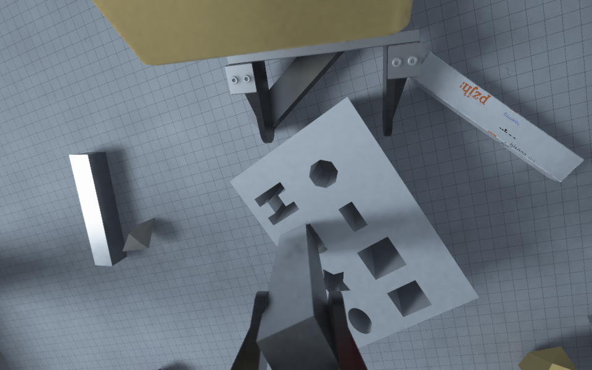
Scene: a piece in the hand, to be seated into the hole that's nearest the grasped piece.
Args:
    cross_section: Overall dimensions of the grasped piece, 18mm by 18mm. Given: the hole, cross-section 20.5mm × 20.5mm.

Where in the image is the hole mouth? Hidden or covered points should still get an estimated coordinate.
[305, 244]

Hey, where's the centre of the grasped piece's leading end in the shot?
[298, 241]

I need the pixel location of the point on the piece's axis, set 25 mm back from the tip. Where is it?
[298, 255]

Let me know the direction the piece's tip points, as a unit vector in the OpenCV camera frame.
[0.00, -0.12, 0.99]

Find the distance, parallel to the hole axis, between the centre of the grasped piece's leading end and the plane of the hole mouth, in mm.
2.4 mm

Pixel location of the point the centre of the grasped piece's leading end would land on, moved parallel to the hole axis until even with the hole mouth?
[299, 239]

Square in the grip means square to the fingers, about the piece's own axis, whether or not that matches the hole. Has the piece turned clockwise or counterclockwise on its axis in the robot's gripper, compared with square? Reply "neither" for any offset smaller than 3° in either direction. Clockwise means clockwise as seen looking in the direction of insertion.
Counterclockwise

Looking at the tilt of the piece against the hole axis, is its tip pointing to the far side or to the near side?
Far side

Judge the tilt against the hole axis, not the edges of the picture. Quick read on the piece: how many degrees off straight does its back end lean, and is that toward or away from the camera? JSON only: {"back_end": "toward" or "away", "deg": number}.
{"back_end": "toward", "deg": 11}

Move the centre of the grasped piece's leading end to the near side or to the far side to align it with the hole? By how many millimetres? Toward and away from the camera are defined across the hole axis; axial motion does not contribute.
1.6 mm to the far side

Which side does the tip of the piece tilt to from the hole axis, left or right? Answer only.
Left

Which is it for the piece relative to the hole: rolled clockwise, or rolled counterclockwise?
Clockwise

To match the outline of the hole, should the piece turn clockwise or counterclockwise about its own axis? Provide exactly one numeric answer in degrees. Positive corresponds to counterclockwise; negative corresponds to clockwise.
9
